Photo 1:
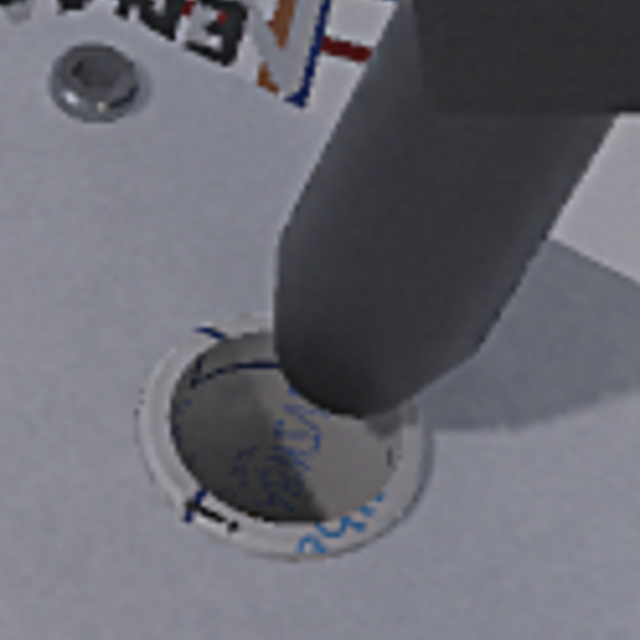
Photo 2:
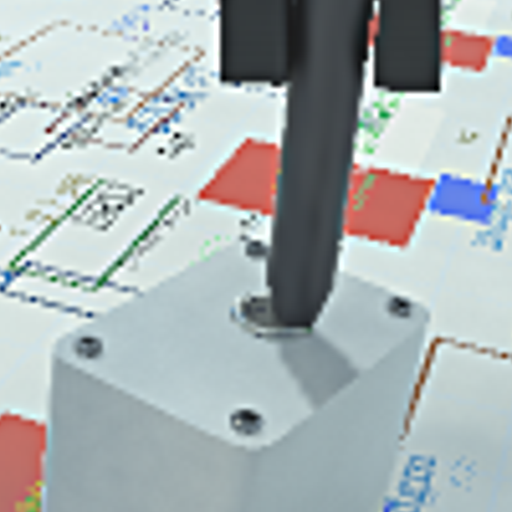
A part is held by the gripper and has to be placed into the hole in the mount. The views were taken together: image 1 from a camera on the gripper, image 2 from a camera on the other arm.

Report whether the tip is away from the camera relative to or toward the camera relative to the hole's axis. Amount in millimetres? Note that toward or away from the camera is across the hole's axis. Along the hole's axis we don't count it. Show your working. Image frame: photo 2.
Photo 2: tip at (295, 314), hole at (274, 312)
Photo 1: tip at (345, 356), hole at (286, 426)
Let g be the gap along the axis, d the offset away from photo 2's camera, and s the offset to the right in photo 2
s ≈ 3.5 mm
In photo 2 it looks 0.2 mm out along the axis: 0.88 g + 0.47 d = 0.2
In photo 1 it looks 1.8 mm across the axis (right is positive): -0.97 d - 0.25 s = 1.8
Solving: g = 1.7 mm, d = -2.8 mm
=> Toward, 2.8 mm
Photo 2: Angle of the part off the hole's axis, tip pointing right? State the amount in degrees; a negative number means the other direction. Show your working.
Tip at (295, 314)
50 mm back along its center line: (331, 32)
If it were straight, that would be at (339, 21)
The difference has a component of 6.4 px left
At about 6.74 px/mm, that's 6.4 / 6.74 = 0.9 mm
Its upper end leans asin(0.9 / 50) = 1° that way, so its tip points right
=> 1
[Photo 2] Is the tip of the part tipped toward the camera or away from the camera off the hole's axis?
Away
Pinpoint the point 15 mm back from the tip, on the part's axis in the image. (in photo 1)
(438, 187)
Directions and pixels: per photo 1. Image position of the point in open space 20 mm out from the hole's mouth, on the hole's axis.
(363, 187)
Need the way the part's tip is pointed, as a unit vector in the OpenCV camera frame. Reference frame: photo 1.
[-0.35, 0.57, 0.74]
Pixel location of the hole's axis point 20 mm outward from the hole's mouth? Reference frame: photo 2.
(291, 203)
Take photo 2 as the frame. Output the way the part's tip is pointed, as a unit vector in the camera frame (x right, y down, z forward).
[0.00, 0.84, 0.54]
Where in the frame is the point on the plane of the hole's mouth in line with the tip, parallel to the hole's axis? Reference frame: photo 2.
(293, 323)
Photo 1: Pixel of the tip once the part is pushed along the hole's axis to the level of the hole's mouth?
(339, 375)
